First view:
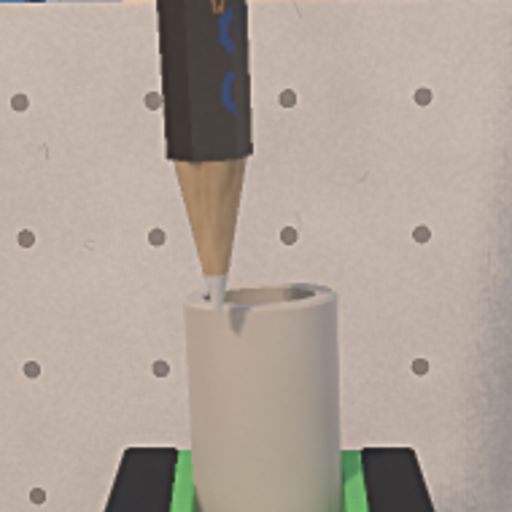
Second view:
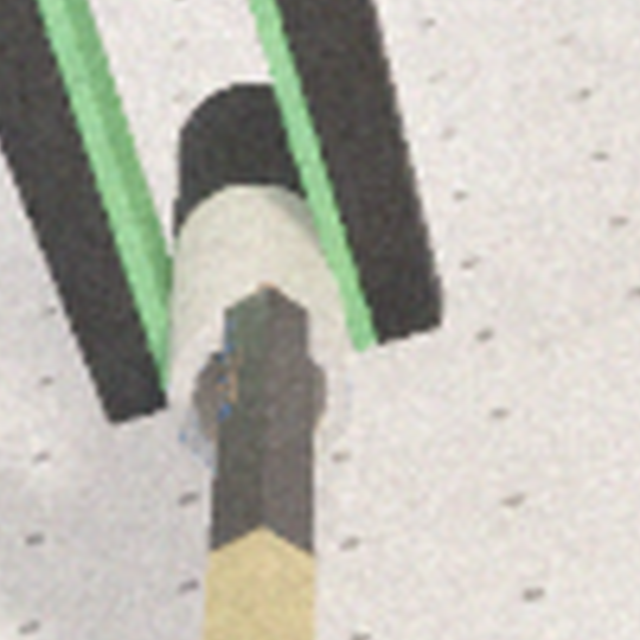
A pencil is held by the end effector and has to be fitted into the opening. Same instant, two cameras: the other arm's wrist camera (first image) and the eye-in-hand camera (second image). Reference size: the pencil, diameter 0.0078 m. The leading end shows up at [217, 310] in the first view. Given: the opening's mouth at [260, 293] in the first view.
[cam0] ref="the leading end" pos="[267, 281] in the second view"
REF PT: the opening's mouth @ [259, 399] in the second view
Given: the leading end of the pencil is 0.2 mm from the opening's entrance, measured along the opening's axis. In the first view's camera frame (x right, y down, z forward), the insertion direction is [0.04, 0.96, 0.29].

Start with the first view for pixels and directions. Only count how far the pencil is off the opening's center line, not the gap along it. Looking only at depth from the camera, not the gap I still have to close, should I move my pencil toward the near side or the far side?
Toward the far side.
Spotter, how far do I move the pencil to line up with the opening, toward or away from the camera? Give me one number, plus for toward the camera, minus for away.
-9.7 mm
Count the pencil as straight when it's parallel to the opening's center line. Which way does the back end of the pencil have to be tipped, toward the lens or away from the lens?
Away from the lens
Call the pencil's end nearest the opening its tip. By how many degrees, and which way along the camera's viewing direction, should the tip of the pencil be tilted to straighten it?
4° toward the camera
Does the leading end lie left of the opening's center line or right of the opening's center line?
left
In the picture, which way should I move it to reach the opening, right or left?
right
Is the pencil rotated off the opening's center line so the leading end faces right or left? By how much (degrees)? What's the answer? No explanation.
0°
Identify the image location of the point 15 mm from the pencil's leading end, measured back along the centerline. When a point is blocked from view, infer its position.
[209, 146]
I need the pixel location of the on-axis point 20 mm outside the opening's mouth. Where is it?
[252, 87]
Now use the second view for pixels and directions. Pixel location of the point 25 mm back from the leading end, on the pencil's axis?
[265, 377]
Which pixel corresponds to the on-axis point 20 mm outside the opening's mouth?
[263, 497]
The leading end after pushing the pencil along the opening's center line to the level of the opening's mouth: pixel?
[267, 280]
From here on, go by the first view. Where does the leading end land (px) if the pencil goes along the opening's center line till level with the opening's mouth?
[217, 312]
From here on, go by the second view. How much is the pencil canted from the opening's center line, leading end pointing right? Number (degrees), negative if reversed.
1
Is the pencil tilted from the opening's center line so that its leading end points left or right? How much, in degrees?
1° right
